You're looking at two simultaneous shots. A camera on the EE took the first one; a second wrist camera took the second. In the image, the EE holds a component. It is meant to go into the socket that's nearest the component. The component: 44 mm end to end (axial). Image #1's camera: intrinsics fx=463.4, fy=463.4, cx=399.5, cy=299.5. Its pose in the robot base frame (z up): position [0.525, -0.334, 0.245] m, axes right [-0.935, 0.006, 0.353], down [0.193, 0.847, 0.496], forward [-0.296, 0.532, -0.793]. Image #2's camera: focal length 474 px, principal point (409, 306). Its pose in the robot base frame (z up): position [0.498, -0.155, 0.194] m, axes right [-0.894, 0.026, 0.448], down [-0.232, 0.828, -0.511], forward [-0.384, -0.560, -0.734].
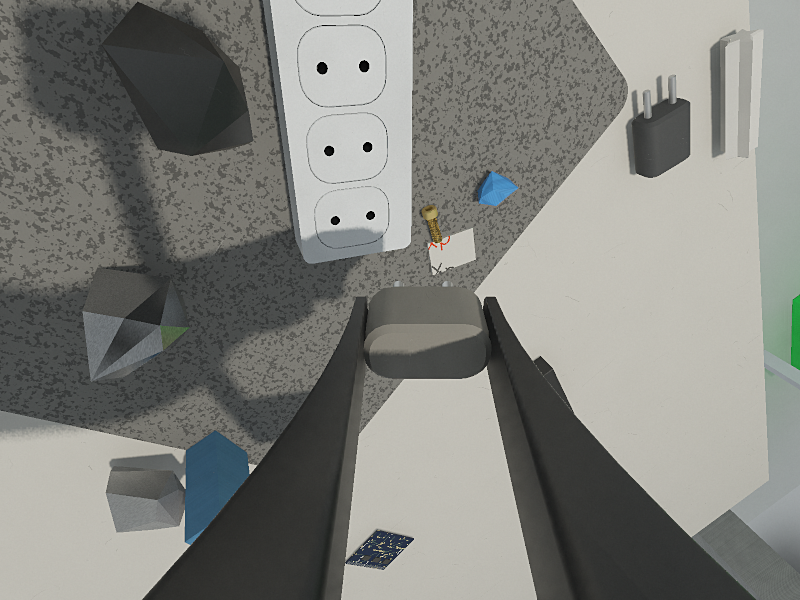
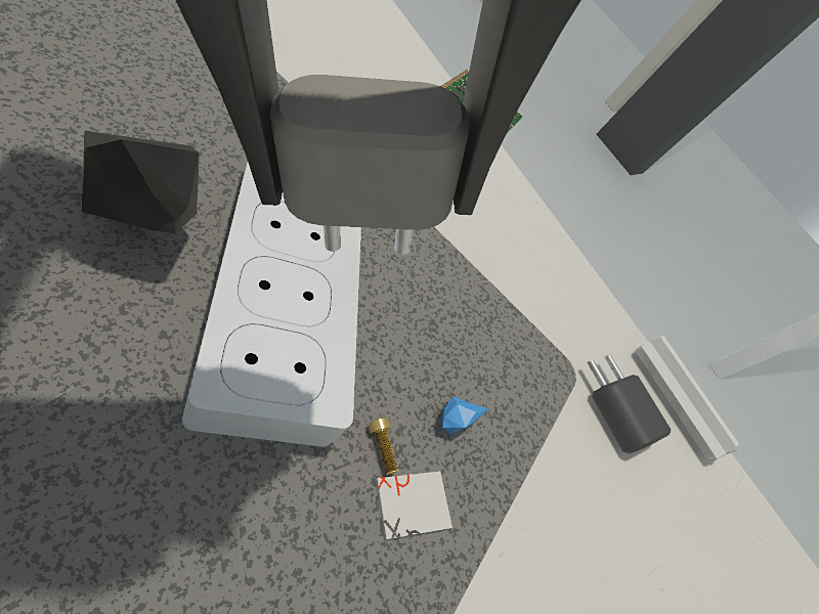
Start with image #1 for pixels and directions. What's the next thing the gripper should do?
Tilt the component's tail end 21° right, pivoting on its tip. Move the component 6.5 mm left. Then slide it straight in.

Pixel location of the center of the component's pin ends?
(423, 285)

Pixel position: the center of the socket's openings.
(353, 218)

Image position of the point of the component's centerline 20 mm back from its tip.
(424, 313)

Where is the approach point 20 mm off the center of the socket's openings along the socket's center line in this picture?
(364, 232)

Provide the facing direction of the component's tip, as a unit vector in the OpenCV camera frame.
[0.01, -0.54, 0.84]

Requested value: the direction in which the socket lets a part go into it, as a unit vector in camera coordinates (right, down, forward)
[-0.35, -0.50, 0.79]

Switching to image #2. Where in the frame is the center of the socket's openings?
(276, 363)

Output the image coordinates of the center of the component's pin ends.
(367, 248)

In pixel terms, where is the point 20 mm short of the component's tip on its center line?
(369, 193)

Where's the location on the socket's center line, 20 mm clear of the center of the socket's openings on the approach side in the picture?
(289, 339)

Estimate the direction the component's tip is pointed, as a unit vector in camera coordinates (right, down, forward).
[-0.09, 0.56, 0.83]

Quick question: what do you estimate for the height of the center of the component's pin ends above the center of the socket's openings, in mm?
77.3

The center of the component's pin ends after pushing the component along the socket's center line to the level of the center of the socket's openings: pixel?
(292, 365)

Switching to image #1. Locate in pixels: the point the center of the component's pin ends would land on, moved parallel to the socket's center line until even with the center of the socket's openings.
(365, 215)

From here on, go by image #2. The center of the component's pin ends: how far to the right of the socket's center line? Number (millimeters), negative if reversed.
5.9

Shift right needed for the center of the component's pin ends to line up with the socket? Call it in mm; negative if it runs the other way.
-5.9
